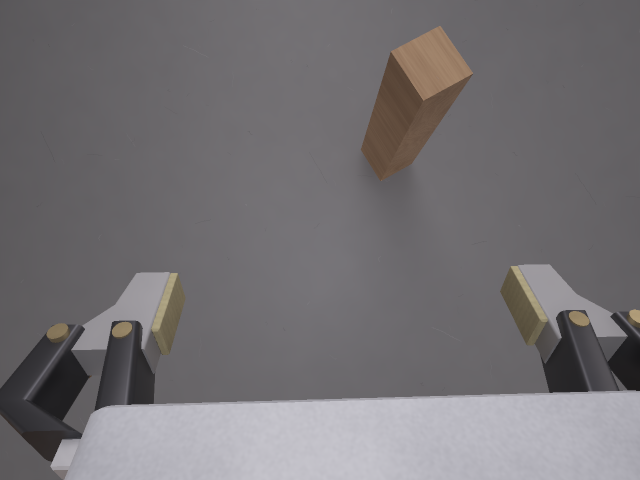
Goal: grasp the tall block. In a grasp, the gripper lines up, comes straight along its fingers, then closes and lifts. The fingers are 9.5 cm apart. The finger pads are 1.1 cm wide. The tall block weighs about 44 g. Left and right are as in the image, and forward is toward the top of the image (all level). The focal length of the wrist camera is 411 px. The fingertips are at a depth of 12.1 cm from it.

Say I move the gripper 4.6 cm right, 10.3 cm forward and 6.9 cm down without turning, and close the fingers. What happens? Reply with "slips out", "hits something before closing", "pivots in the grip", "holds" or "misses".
holds

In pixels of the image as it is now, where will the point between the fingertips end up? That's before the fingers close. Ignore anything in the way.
(423, 87)

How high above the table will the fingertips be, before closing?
8.0 cm

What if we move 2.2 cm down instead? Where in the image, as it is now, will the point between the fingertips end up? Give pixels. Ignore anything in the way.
(339, 286)

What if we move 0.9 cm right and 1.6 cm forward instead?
(375, 227)

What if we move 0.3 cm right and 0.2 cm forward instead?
(355, 276)

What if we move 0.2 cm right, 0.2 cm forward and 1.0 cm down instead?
(349, 277)

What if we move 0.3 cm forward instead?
(344, 272)

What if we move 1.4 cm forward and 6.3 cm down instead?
(333, 260)

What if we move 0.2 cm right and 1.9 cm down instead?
(346, 286)

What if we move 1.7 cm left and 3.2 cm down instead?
(291, 287)
